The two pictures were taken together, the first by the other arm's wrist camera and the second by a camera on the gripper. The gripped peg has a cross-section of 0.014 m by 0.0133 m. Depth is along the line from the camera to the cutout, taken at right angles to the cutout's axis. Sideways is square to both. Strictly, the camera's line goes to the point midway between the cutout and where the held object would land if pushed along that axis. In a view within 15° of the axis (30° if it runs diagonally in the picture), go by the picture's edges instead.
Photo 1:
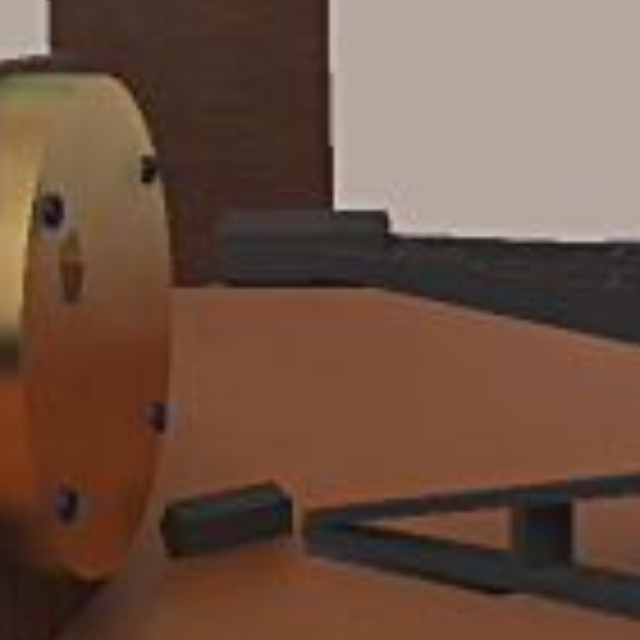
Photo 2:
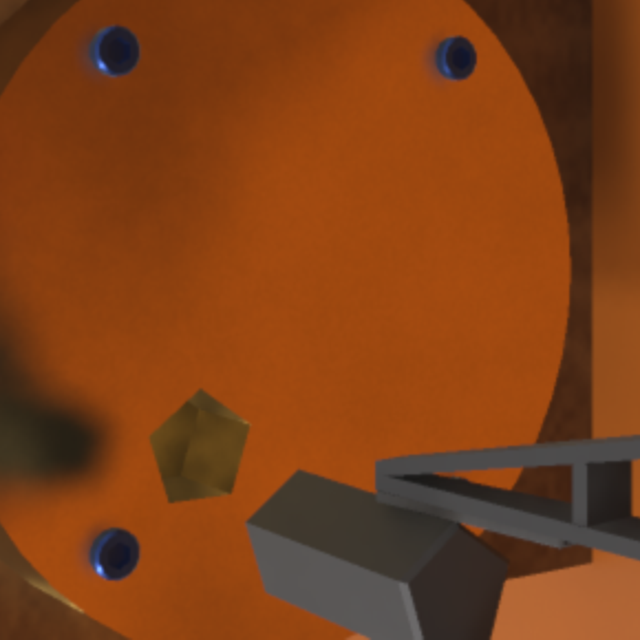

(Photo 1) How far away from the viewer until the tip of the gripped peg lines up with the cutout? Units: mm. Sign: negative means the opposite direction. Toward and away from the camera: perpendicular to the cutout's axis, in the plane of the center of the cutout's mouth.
5

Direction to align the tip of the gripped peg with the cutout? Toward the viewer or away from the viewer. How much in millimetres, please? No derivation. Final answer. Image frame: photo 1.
Away, 5 mm
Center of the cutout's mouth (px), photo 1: [71, 269]
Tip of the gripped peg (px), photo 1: [220, 251]
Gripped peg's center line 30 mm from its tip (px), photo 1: [386, 251]
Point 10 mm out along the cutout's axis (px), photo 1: [123, 270]
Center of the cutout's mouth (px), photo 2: [200, 449]
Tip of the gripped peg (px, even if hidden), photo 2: [295, 532]
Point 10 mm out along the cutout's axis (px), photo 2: [240, 462]
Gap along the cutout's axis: 29 mm
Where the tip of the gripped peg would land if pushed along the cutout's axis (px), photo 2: [172, 486]
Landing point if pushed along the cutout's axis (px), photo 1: [63, 251]
